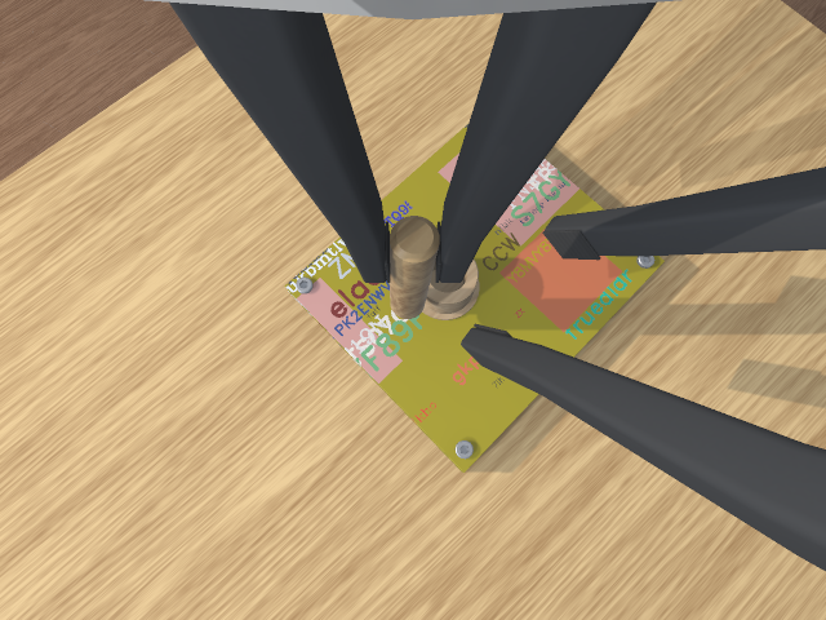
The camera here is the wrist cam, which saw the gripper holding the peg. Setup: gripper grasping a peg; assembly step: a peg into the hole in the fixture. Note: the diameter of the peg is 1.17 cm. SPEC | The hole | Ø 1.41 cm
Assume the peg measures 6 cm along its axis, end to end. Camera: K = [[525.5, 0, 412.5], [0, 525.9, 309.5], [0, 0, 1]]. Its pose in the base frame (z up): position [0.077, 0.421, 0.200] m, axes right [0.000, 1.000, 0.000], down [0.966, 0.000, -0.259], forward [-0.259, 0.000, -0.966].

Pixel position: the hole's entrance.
(447, 273)
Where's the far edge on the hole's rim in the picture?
(448, 254)
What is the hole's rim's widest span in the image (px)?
40 px
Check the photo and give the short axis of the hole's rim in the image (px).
38 px
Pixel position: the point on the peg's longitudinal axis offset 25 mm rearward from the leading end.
(409, 281)
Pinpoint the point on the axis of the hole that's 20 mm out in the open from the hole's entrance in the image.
(451, 252)
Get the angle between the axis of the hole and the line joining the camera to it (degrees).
19°
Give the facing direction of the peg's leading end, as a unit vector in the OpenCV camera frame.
[-0.04, 0.25, 0.97]
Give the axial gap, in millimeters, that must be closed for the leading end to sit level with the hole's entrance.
1.8 mm
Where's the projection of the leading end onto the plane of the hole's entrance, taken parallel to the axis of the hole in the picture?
(407, 304)
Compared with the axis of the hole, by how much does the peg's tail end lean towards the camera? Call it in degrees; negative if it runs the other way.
1
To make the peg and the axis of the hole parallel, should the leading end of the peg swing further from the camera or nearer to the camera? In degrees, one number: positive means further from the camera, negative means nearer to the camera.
-1
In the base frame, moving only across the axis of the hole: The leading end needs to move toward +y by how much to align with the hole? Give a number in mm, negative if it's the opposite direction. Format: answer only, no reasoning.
13.8
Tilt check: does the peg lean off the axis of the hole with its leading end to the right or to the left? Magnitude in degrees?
Left, 2°
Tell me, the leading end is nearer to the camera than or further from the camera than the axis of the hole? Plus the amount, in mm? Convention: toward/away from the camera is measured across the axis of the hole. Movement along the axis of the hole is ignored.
Nearer, 12.7 mm
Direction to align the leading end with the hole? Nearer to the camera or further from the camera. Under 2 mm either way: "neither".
Further
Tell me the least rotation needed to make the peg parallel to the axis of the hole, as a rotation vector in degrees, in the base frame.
[2, -1, 0]
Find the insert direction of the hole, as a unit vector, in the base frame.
[0.00, 0.00, -1.00]
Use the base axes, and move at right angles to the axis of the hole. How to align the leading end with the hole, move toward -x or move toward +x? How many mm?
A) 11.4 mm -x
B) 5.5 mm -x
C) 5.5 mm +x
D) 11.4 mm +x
A
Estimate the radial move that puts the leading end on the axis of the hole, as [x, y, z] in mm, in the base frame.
[-11.4, 13.8, 0.0]
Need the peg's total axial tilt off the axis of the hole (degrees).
2°
